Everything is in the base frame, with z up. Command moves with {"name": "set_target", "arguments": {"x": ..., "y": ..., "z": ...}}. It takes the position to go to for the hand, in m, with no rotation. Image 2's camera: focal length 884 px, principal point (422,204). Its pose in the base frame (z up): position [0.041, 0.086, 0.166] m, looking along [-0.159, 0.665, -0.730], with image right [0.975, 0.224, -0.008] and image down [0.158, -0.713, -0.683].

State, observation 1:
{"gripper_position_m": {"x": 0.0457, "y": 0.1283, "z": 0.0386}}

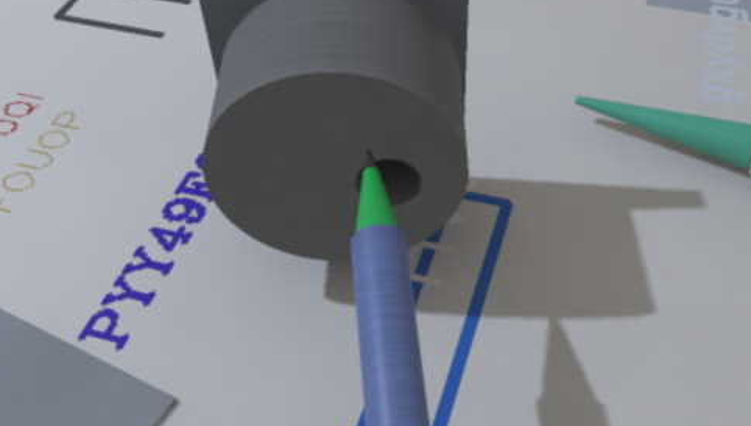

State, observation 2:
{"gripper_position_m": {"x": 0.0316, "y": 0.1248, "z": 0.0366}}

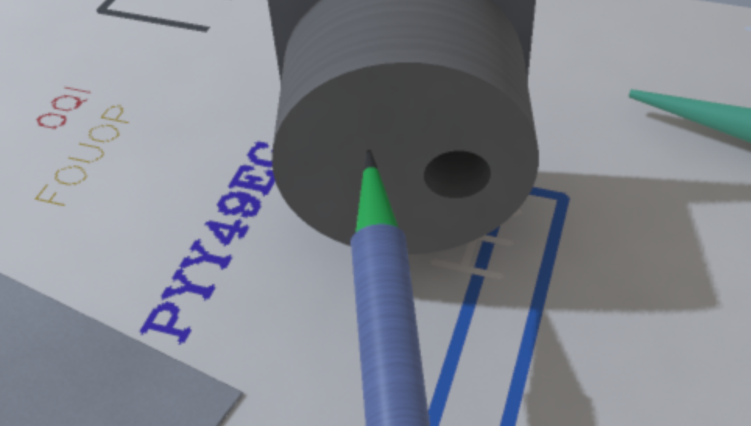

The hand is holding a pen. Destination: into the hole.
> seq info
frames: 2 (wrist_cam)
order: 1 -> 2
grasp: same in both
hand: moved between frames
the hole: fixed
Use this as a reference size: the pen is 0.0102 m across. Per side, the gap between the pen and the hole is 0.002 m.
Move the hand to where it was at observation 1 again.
{"name": "set_target", "arguments": {"x": 0.0457, "y": 0.1283, "z": 0.0386}}

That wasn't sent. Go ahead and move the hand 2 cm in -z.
{"name": "set_target", "arguments": {"x": 0.0316, "y": 0.1248, "z": 0.0166}}
